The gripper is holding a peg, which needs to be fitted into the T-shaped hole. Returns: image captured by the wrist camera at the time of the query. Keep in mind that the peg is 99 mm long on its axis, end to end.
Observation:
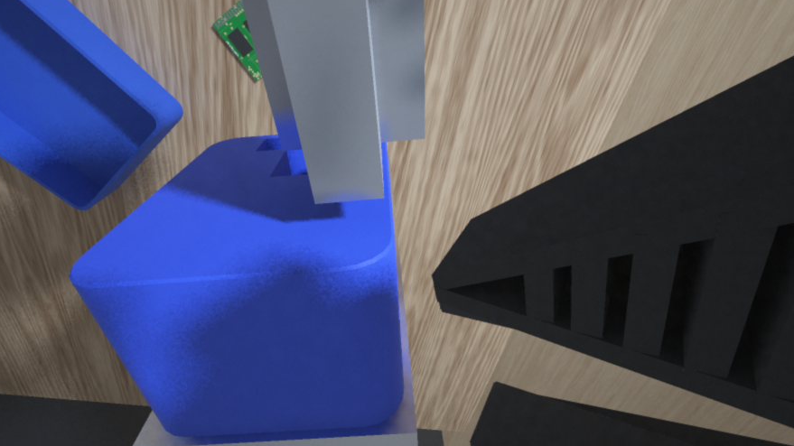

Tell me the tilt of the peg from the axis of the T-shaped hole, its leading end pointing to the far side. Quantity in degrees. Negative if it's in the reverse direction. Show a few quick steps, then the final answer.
If it were straight, the peg would be seen about 70° from end-on
It's seen about 63° from end-on
Its tail end leans 70 - 63 = 7° to the near side, so its leading end points to the far side
Answer: 7

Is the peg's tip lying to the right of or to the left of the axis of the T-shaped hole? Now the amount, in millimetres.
Right, 12.8 mm

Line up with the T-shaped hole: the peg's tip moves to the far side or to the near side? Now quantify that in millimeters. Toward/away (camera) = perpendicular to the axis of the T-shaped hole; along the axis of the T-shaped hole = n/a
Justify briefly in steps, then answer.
Leading end at (352, 158), T-shaped hole at (308, 152)
Gap along the axis ≈ 11.3 mm
Pushed straight in, it lands at (357, 197)
Its miss has a component of 49.7 px to the near side
Scale that way ≈ 1.13 px/mm
Offset = 49.7 / 1.13 = 44.0 mm
Answer: Far side, 44.0 mm
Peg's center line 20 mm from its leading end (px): (341, 79)
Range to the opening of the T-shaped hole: 14.6 cm
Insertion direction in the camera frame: [0.07, 0.85, 0.52]
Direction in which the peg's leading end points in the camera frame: [0.08, 0.77, 0.63]
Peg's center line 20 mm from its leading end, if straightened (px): (343, 76)
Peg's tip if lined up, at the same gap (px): (303, 121)
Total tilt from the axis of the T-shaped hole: 8°
